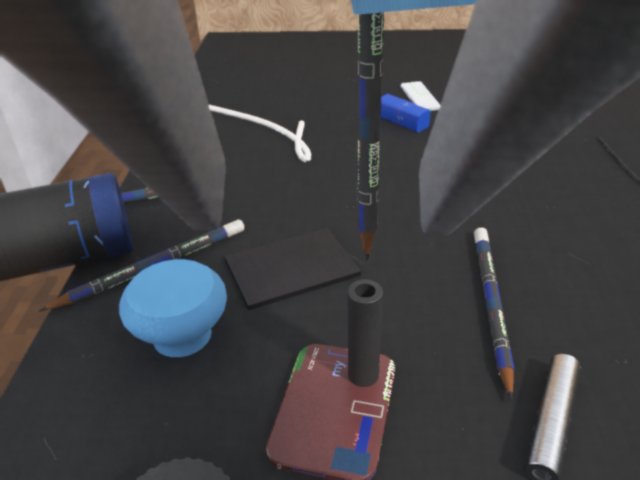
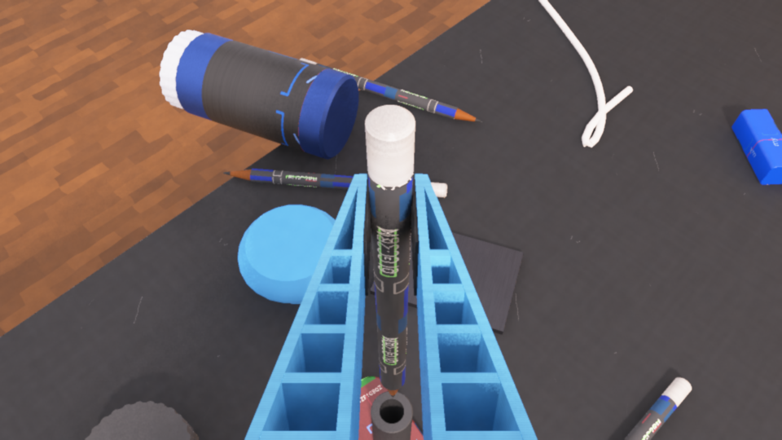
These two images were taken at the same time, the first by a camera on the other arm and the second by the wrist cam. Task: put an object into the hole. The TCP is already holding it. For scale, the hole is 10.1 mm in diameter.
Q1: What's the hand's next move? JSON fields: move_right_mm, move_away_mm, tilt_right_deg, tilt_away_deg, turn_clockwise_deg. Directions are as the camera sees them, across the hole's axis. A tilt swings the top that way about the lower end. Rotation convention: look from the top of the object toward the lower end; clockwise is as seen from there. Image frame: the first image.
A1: {"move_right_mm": -0.5, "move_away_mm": -0.1, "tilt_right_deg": 0, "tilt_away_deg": 0, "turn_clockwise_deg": 0}
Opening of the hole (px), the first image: (365, 290)
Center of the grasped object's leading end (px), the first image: (367, 260)
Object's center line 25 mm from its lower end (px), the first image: (367, 216)
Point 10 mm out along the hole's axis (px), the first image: (365, 275)
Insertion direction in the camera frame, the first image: [0.03, 0.79, 0.62]
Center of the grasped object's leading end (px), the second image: (392, 396)
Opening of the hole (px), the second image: (391, 411)
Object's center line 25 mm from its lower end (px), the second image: (392, 372)
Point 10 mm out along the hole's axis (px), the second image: (391, 403)
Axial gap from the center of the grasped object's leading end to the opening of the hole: 1.9 cm
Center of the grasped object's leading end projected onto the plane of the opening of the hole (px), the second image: (392, 411)
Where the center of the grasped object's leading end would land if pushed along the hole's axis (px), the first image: (366, 290)
